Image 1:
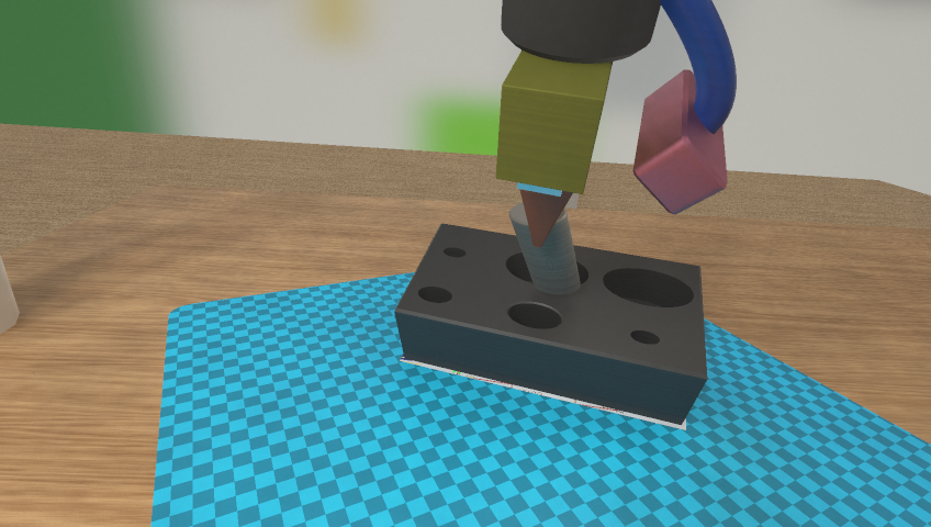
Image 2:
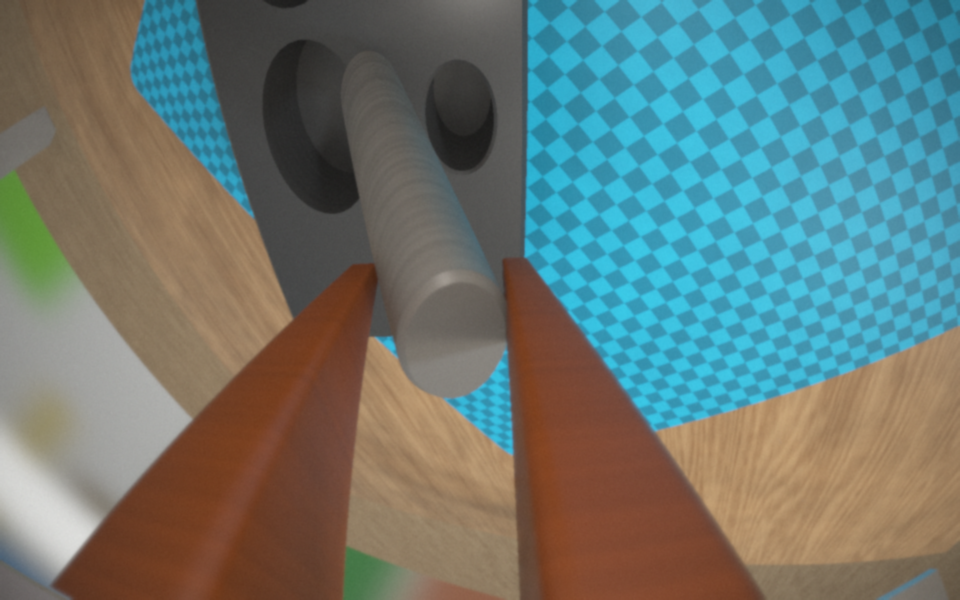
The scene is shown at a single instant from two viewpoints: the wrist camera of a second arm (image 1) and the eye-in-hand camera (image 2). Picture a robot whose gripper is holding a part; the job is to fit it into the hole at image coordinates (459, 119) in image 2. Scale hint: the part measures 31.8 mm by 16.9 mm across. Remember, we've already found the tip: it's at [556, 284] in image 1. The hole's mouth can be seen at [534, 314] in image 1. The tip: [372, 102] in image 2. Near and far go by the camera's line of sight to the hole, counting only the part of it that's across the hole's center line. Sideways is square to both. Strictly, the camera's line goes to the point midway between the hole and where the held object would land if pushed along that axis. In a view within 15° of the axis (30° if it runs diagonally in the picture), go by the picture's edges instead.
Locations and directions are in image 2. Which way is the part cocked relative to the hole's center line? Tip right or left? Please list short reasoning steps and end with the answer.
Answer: Tip at [372, 102]
50 mm back along its center line: [408, 210]
If it were straight, that would be at [319, 185]
The difference has a component of 91.5 px right
At about 5.33 px/mm, that's 91.5 / 5.33 = 17.2 mm
Its back end leans asin(17.2 / 50) = 20° that way, so its tip points left
=> Left
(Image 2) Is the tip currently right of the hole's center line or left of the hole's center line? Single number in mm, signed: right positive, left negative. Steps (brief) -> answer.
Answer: Tip at [372, 102], hole at [459, 119]
Gap along the axis ≈ 8.6 mm
Pushed straight in, it lands at [378, 93]
Its miss has a component of 85.4 px left
Scale that way ≈ 3.39 px/mm
Offset = 85.4 / 3.39 = 25.2 mm
=> -25.2
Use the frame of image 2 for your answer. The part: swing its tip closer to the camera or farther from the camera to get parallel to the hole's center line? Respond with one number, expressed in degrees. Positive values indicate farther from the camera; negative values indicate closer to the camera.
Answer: 2
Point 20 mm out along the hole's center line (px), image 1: [536, 294]
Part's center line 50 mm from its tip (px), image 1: [545, 244]
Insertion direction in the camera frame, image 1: [0.04, 0.72, 0.70]
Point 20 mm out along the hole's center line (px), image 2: [457, 145]
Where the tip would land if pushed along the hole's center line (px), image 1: [555, 292]
